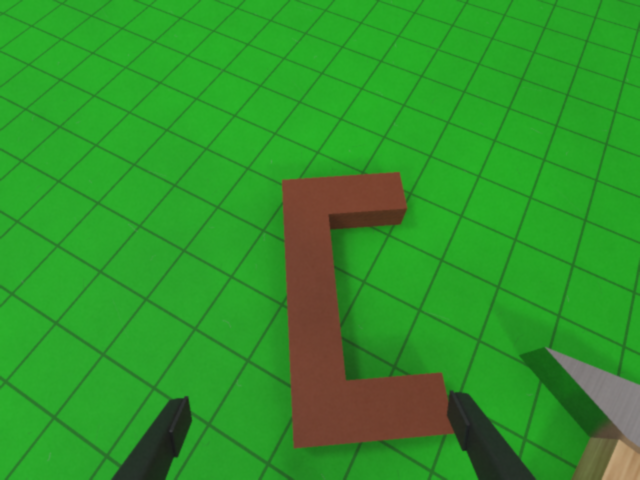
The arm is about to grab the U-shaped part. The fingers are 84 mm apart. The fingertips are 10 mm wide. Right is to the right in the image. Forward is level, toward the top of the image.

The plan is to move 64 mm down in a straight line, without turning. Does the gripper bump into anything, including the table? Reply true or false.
true
